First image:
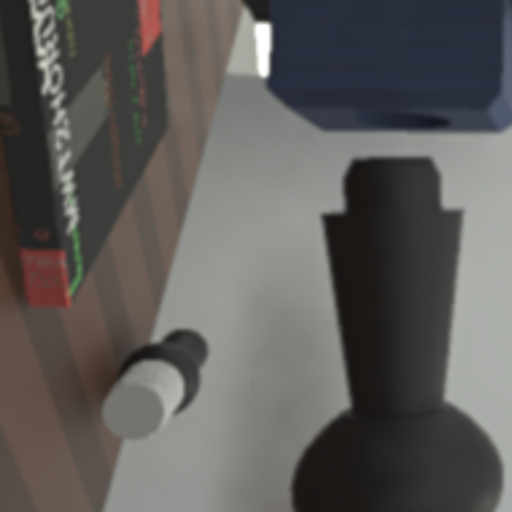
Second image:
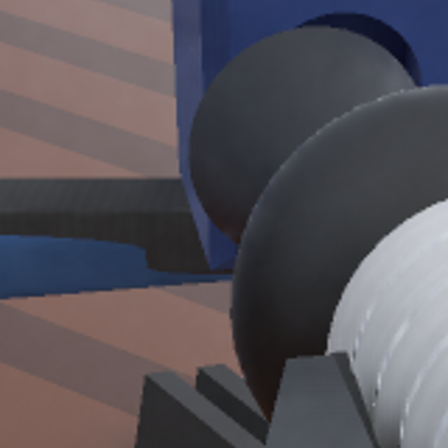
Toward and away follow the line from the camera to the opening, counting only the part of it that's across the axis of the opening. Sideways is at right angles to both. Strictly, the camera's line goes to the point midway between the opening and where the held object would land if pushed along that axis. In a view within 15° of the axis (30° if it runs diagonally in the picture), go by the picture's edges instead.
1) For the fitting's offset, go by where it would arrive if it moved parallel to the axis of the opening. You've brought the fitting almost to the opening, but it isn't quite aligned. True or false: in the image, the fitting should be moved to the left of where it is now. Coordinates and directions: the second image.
False
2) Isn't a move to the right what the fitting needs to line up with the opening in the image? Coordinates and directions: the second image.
Yes
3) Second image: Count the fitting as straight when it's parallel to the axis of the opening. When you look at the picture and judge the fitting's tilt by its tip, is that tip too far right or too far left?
The tip is too far left.
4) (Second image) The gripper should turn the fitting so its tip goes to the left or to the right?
So the tip goes to the right.
